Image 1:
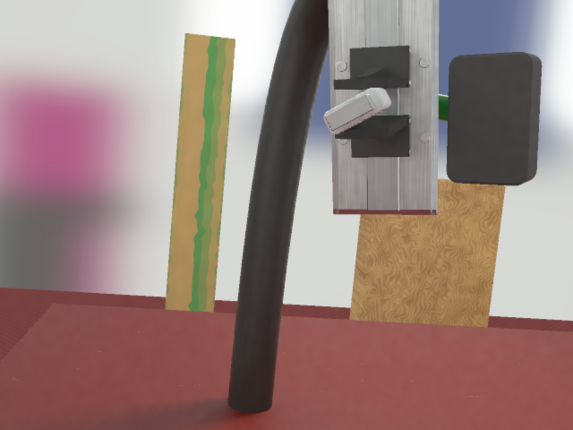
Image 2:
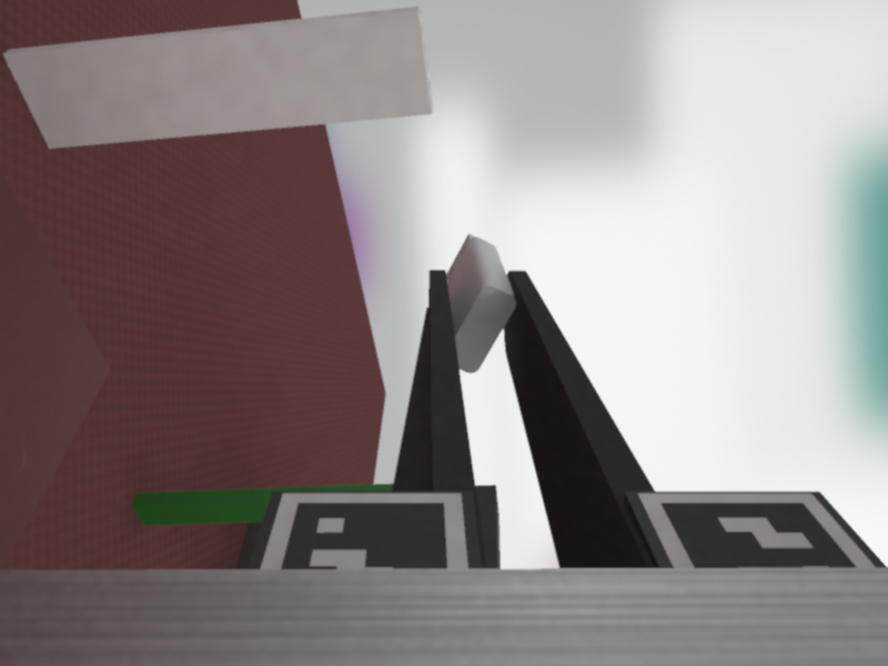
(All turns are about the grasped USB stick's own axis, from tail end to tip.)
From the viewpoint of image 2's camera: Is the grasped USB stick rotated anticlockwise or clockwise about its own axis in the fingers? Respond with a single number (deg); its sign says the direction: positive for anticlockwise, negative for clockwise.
-26
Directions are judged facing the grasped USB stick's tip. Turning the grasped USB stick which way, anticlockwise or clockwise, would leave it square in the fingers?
Clockwise
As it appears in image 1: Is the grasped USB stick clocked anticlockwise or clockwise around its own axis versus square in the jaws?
Anticlockwise
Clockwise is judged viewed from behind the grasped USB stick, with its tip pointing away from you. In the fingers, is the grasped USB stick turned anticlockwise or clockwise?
Clockwise
